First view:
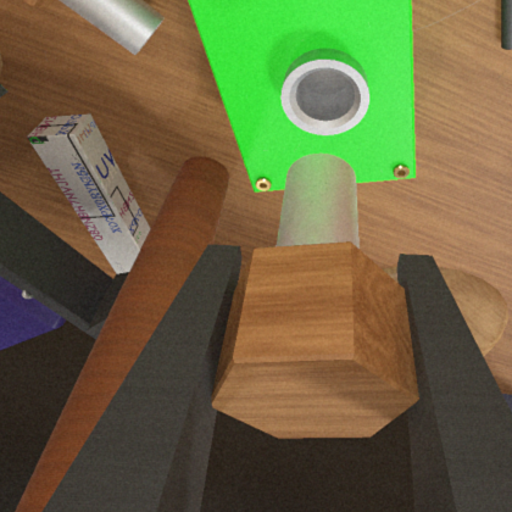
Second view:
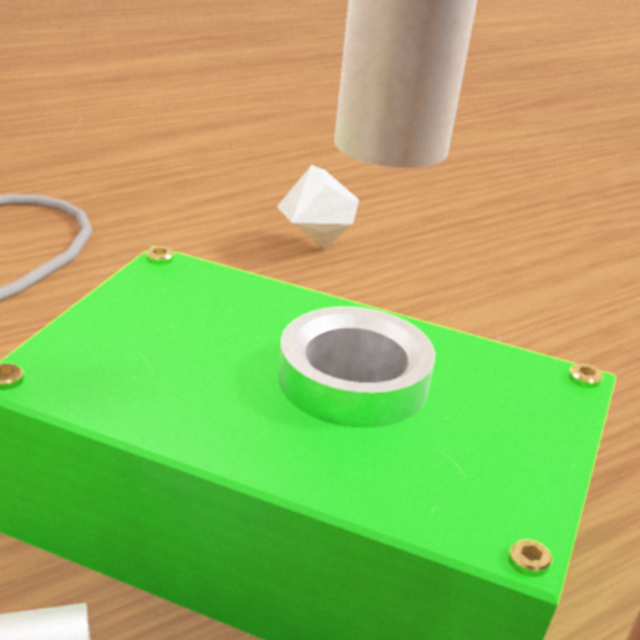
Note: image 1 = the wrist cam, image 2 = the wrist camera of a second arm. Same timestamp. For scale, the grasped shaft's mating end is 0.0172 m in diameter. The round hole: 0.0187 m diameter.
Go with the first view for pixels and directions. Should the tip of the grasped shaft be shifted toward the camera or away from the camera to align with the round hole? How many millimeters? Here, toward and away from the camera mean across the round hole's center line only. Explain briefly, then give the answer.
The first view: tip at x=321, y=180, round hole at x=325, y=99
The second view: tip at x=391, y=145, round hole at x=358, y=346
Let g be the gap along the axis, d the offset away from the first view's camera, and s the offset to the right in the first view
s ≈ 0.0 mm
In the first view it looks 19.7 mm out along the axis: 0.53 g + 0.85 d = 19.7
In the second view it looks 30.4 mm out along the axis: 0.85 g - 0.24 d + 0.48 s = 30.4
Solving: g = 36.0 mm, d = 0.7 mm
So: Toward, 0.7 mm
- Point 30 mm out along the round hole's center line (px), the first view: x=322, y=161
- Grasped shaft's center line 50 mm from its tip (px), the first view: x=310, y=400
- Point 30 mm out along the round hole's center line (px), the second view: x=381, y=184
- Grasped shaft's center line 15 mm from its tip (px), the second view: x=406, y=39
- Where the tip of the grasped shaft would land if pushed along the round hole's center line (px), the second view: x=361, y=348
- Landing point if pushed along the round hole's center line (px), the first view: x=324, y=101
